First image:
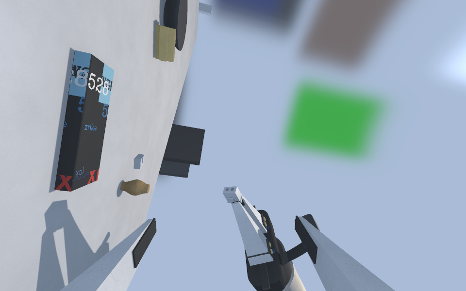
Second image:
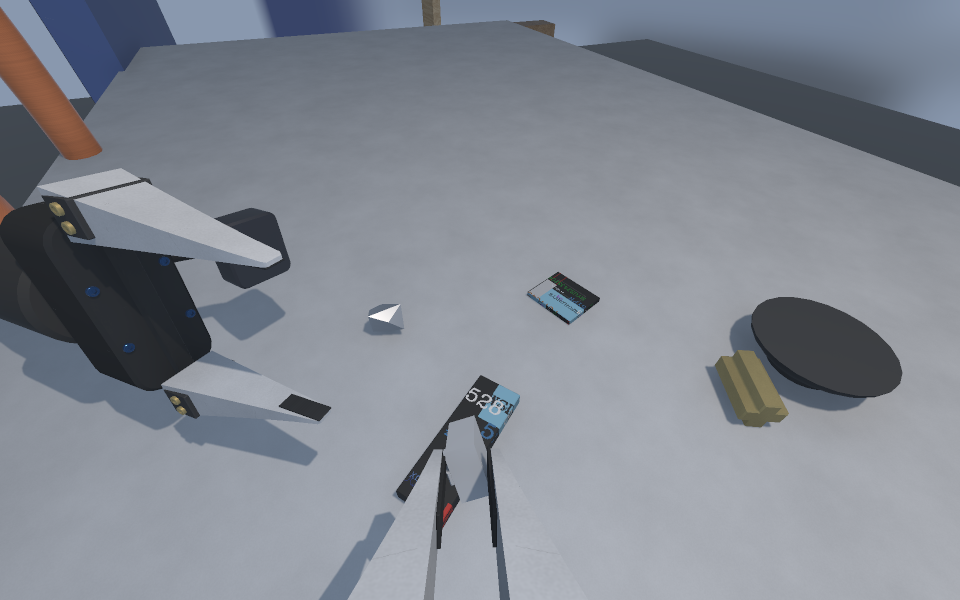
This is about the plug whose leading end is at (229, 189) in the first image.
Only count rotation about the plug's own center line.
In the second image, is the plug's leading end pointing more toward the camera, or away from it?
away
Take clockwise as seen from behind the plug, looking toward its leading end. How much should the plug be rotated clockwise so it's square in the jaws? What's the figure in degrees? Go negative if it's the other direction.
18
